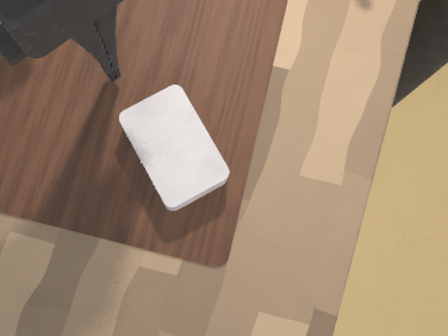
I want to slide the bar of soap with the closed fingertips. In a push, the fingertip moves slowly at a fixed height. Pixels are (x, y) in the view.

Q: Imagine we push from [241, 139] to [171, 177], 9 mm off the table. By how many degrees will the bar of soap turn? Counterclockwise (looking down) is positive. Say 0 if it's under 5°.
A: -39
